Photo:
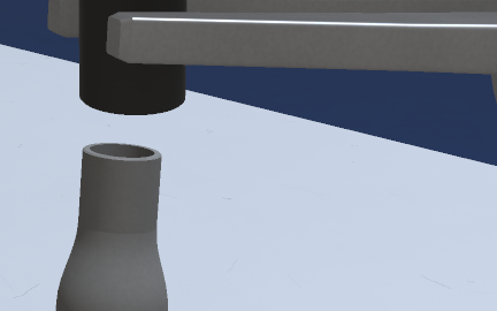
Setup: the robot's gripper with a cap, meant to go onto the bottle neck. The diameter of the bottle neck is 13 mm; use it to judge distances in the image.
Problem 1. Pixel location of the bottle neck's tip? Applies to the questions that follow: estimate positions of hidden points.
(122,150)

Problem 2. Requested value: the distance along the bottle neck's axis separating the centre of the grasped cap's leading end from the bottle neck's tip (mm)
8.8 mm

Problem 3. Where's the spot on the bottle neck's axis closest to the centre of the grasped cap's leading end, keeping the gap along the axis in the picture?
(125,98)

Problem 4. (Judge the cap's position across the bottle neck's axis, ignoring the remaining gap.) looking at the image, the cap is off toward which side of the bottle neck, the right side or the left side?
the right side

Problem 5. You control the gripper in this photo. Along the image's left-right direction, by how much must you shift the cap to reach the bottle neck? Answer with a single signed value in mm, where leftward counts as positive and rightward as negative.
+1.1 mm

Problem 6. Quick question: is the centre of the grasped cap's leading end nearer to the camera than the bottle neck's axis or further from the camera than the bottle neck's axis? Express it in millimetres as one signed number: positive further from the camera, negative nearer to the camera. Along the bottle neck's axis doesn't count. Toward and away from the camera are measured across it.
0.5

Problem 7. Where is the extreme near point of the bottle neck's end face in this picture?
(121,158)

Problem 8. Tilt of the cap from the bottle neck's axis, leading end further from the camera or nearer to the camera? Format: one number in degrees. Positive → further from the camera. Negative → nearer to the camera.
9.2

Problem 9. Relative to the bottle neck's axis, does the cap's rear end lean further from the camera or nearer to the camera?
nearer

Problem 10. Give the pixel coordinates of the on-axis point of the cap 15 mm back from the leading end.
(133,10)

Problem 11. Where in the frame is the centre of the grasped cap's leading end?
(132,98)

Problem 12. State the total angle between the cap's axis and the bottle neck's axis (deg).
9.7°
